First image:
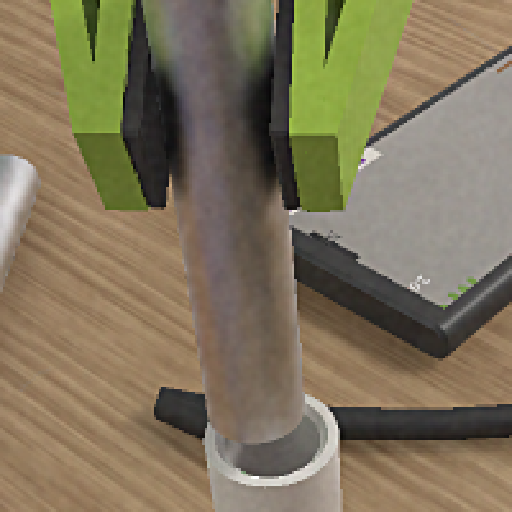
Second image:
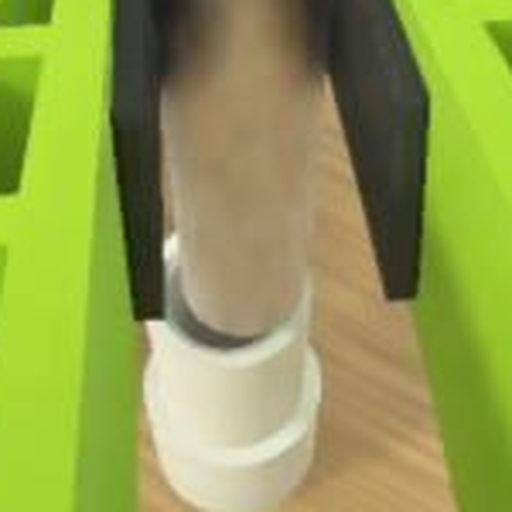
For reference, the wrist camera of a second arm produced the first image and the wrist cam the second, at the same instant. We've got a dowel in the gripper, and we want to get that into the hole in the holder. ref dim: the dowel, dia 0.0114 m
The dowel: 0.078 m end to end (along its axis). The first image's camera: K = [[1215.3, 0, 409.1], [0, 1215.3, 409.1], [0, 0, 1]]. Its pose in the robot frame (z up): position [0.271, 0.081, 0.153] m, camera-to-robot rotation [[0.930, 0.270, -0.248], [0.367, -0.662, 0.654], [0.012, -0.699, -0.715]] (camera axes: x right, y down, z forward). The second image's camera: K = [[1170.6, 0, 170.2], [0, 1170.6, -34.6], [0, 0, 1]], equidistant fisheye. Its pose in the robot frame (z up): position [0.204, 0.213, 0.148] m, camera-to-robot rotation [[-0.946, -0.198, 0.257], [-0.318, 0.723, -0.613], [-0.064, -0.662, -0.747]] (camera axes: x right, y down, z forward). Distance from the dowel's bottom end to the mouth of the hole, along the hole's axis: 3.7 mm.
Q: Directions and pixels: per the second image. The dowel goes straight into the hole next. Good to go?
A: Not yet. Move the dowel 2 mm left and 1 mm away from the camera. Then push it straight in.
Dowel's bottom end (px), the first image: (256, 409)
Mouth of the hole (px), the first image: (271, 435)
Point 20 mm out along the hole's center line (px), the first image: (258, 308)
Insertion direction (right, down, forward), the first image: [-0.01, 0.70, 0.72]
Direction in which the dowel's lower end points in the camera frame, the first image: [0.00, 0.71, 0.70]
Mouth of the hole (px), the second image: (227, 290)
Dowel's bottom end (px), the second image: (244, 279)
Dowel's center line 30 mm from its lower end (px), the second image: (243, 97)
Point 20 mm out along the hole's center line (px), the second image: (221, 182)
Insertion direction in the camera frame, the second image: [0.06, 0.66, 0.75]
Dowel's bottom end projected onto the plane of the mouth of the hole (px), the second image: (244, 296)
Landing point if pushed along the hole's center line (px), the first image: (259, 430)
